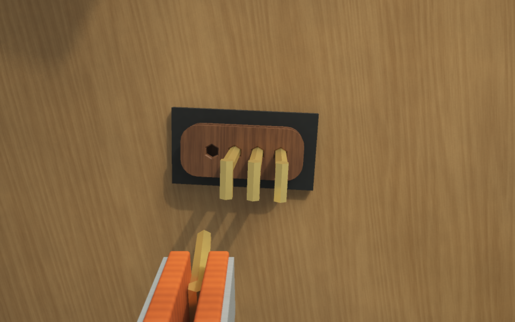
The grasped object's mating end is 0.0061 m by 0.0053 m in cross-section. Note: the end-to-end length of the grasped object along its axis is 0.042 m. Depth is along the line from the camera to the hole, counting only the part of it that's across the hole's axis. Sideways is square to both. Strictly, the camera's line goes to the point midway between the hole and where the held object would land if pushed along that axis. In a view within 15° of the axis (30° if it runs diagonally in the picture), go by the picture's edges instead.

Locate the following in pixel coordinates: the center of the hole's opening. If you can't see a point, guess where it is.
(211, 151)
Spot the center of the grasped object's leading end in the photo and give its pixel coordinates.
(204, 236)
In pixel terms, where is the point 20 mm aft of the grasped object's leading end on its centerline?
(201, 262)
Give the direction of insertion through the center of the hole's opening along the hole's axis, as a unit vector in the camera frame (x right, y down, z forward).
[0.04, -0.21, 0.98]
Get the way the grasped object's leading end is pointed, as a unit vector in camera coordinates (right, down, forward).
[-0.08, -0.26, 0.96]
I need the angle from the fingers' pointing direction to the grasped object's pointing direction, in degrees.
6
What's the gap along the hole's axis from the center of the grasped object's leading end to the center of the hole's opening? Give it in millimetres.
Hard to tell when looking along the axis: about 31 to 51 mm. A side view would help.
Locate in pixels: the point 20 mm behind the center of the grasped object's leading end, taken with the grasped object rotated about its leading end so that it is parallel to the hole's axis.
(194, 259)
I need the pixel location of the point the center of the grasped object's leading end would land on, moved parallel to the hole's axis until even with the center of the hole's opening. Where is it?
(220, 200)
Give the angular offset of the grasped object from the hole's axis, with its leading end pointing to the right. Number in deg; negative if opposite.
-8
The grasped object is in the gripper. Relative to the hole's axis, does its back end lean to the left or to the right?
Right
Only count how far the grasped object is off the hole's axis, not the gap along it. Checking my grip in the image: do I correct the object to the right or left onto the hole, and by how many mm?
Left, 16.4 mm
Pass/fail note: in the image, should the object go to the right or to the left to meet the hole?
To the left
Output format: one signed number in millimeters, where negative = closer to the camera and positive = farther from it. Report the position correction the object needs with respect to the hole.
-20.2
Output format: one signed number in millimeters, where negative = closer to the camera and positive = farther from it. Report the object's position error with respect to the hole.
20.2
